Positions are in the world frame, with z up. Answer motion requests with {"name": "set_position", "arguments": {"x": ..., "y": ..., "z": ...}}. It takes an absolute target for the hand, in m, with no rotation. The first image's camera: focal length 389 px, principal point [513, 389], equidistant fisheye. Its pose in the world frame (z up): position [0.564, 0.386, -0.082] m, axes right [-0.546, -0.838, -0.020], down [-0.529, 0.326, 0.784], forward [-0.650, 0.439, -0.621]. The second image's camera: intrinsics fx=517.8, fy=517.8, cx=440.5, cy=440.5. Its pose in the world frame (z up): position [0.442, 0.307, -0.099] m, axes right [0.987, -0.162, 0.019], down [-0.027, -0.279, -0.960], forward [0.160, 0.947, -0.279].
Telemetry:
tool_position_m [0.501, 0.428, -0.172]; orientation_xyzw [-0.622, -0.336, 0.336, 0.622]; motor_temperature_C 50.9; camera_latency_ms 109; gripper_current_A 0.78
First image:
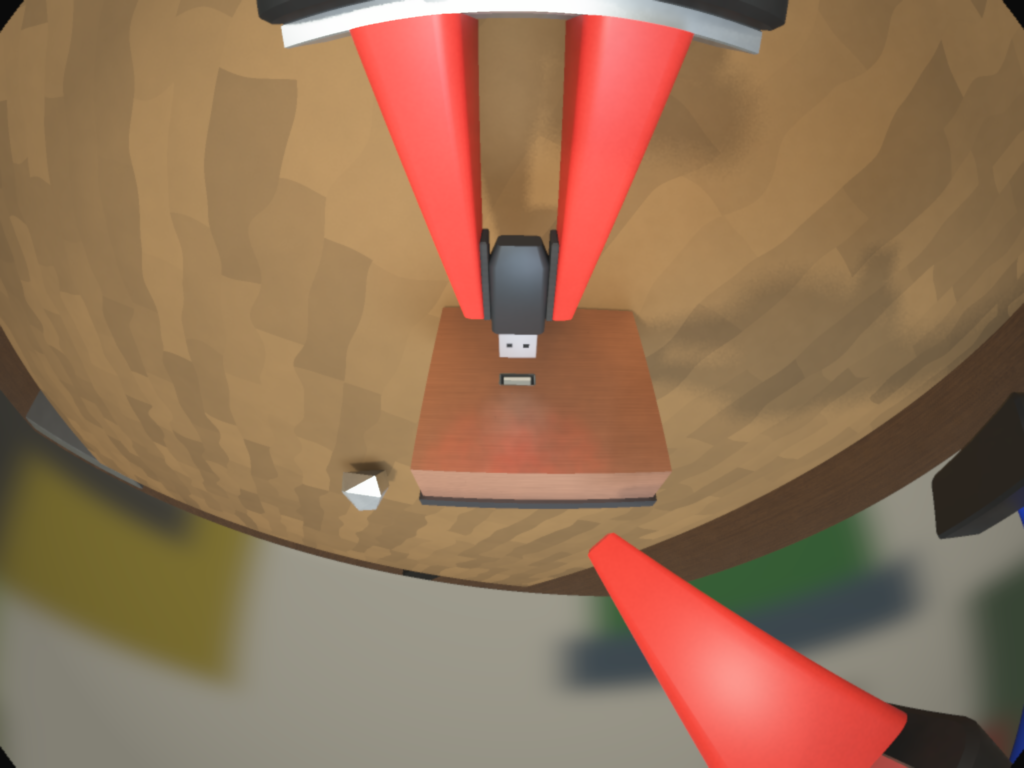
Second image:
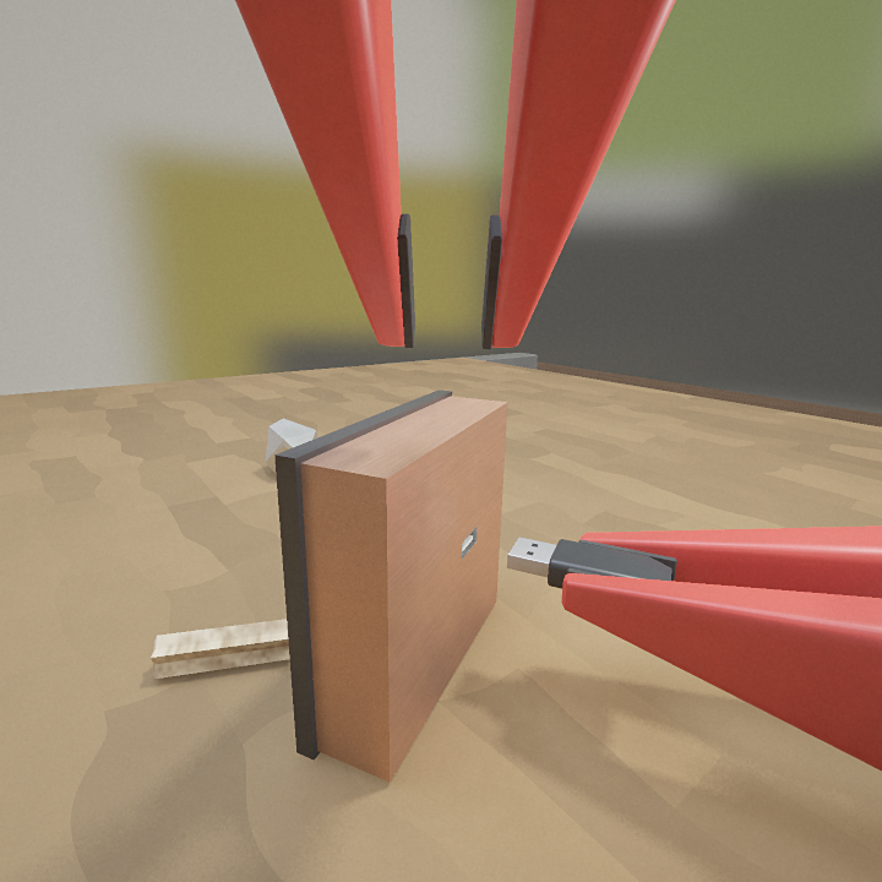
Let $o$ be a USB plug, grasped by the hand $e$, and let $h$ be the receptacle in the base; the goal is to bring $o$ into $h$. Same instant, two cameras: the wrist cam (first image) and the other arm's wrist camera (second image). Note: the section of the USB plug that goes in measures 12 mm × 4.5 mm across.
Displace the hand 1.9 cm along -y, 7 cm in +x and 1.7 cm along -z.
{"name": "set_position", "arguments": {"x": 0.571, "y": 0.409, "z": -0.189}}

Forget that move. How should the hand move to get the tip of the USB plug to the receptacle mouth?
{"name": "set_position", "arguments": {"x": 0.490, "y": 0.435, "z": -0.172}}
